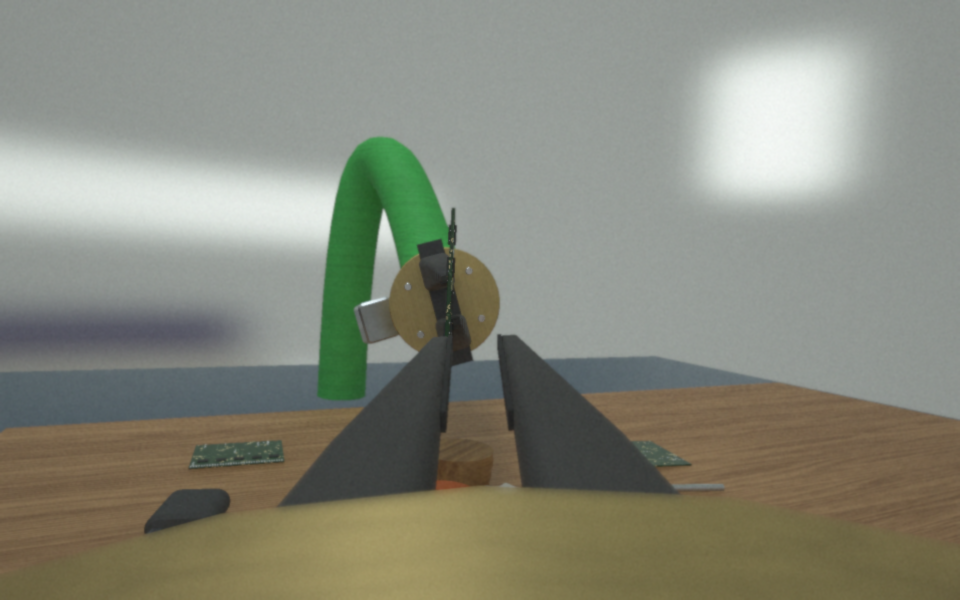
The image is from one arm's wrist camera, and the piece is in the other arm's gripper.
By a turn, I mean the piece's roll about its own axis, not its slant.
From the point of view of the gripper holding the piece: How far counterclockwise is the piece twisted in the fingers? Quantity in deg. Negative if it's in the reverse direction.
+18

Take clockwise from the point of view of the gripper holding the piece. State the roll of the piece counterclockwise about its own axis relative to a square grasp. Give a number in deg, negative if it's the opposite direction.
+18
